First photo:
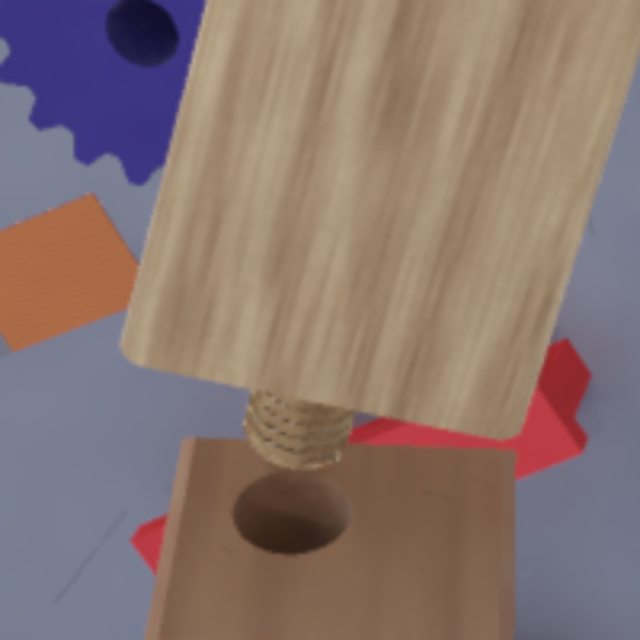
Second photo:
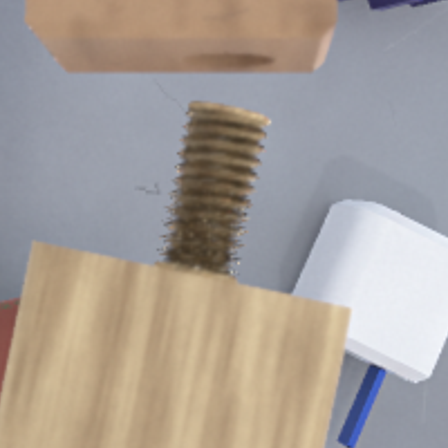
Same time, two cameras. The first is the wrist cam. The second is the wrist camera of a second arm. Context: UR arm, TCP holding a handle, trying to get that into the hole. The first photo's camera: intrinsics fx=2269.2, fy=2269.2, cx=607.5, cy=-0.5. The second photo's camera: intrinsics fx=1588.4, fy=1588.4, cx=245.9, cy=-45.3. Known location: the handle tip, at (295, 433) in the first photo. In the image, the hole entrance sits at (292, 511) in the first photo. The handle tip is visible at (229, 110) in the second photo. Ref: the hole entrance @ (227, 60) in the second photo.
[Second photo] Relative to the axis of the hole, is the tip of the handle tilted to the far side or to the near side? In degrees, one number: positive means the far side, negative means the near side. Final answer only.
0
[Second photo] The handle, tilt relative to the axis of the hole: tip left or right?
Right
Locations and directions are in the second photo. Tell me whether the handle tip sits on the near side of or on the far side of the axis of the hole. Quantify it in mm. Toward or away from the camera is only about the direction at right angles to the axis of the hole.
Far side, 3.9 mm
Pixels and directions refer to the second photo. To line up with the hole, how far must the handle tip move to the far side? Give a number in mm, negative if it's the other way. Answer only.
-3.9
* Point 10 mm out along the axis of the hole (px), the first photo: (292, 407)
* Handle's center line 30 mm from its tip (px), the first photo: (387, 108)
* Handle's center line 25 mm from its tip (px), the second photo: (172, 385)
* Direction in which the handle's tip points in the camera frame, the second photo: [0.20, -0.96, 0.21]
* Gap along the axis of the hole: 4.1 mm
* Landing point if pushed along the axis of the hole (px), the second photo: (229, 66)
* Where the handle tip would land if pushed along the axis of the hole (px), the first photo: (294, 475)
